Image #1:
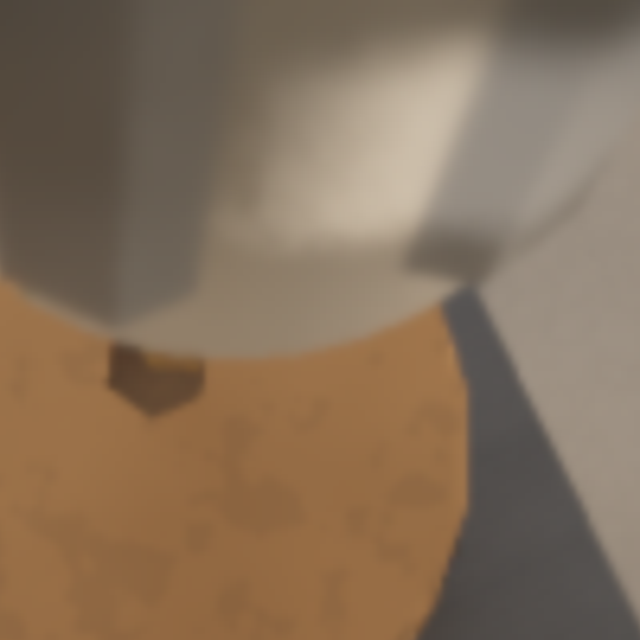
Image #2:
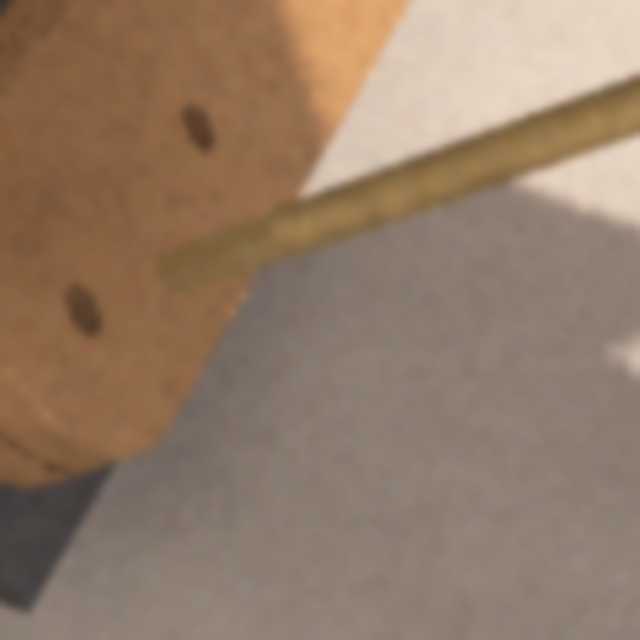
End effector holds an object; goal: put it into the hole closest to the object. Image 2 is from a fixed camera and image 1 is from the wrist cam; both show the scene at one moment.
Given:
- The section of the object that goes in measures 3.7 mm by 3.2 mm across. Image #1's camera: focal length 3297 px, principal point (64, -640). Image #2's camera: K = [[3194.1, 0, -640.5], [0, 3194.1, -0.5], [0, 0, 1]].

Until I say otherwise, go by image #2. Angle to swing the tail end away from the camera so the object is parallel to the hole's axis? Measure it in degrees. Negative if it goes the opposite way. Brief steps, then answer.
If it were straight, the object would be seen about 59° from end-on
It's seen about 57° from end-on
Its tail end leans 59 - 57 = 2° nearer to the camera, so its tip points further from the camera
Answer: 2
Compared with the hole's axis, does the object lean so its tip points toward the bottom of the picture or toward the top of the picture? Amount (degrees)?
Up, 1°
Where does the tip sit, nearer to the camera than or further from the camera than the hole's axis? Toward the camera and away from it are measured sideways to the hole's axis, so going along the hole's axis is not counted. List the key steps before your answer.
Tip at (169, 274), hole at (82, 309)
Gap along the axis ≈ 8.3 mm
Pushed straight in, it lands at (76, 309)
Its miss has a component of 6.4 px nearer to the camera
Scale that way ≈ 7.47 px/mm
Offset = 6.4 / 7.47 = 0.9 mm
Answer: Nearer
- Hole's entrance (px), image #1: (156, 363)
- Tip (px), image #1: (175, 328)
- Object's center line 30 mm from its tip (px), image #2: (545, 138)
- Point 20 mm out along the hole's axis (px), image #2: (317, 220)
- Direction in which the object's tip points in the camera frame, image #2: [-0.63, 0.35, 0.69]
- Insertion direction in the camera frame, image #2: [-0.65, 0.37, 0.66]
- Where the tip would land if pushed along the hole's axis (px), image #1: (177, 366)
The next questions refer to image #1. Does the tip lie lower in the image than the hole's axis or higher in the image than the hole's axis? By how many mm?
Lower, 0.1 mm
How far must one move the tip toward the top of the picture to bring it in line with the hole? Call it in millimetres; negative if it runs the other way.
0.1
